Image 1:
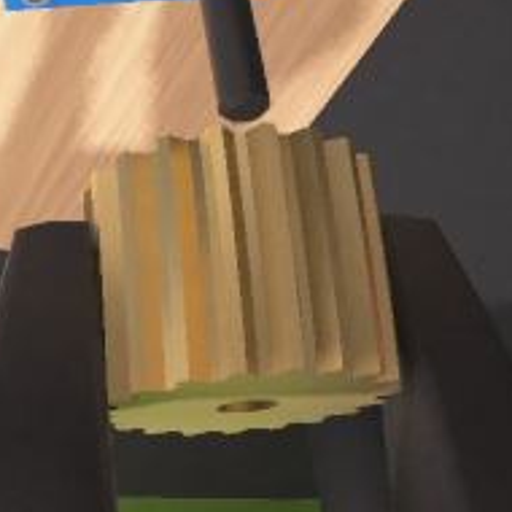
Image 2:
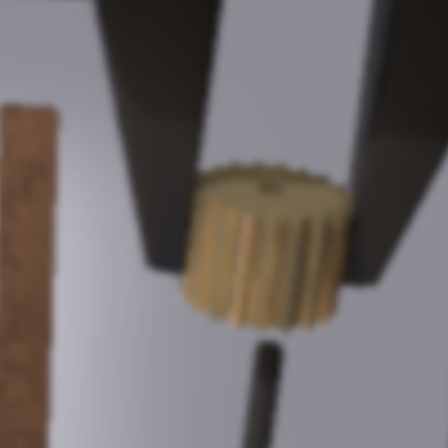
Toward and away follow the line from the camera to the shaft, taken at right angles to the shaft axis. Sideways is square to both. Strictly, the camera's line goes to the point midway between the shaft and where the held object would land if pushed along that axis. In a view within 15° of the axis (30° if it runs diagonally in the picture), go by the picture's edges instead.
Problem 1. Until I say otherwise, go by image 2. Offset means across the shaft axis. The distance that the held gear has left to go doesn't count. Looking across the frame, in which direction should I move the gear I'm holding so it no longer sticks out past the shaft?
To the right.
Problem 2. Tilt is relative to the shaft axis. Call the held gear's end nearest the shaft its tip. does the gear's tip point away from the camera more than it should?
yes
